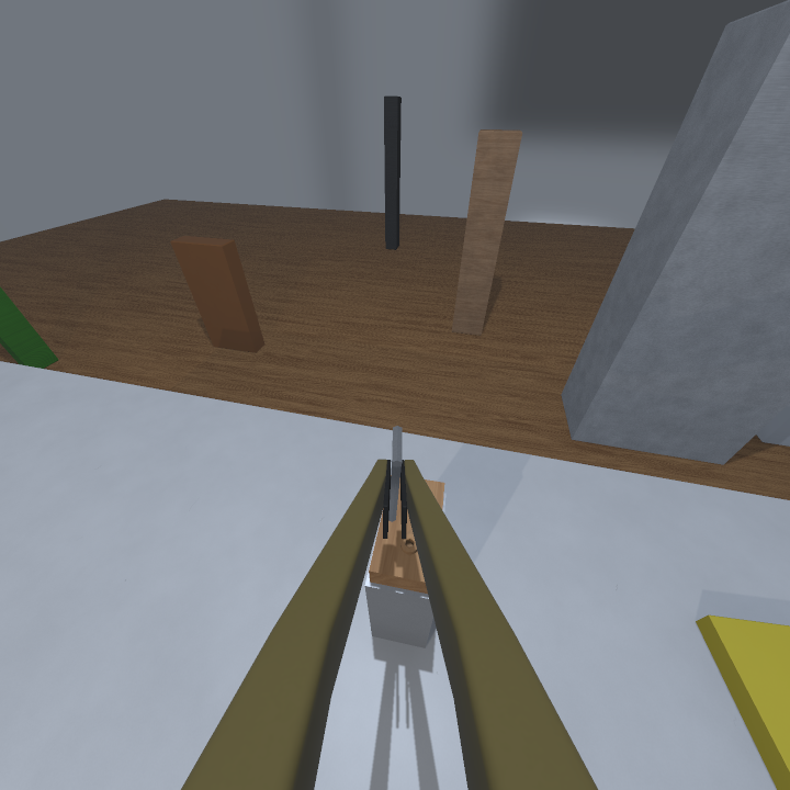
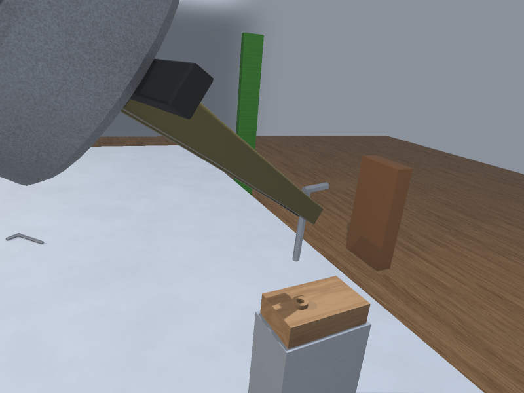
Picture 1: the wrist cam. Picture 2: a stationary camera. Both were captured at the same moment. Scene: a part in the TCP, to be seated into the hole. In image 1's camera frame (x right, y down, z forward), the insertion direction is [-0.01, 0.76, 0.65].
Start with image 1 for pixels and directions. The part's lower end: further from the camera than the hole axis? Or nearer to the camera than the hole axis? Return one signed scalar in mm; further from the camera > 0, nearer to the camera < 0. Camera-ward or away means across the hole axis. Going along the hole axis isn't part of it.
0.7
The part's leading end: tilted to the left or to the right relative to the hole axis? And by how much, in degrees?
2 deg left
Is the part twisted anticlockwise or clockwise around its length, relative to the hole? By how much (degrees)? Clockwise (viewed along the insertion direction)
Unclear from this view: probably between 11 deg clockwise and 20 deg anticlockwise. A closer look or another angle would help.
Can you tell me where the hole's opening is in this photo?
(409, 542)
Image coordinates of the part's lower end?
(392, 518)
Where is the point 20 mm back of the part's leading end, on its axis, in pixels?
(394, 494)
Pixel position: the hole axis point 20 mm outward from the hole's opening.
(411, 522)
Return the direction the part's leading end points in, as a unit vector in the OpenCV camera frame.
[-0.05, 0.75, 0.66]
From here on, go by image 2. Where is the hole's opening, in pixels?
(300, 300)
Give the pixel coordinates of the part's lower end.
(295, 260)
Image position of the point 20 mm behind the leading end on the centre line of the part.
(300, 229)
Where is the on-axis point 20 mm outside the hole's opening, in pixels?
(304, 270)
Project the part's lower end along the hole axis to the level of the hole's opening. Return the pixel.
(291, 292)
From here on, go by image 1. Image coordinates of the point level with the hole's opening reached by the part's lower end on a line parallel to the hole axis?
(391, 540)
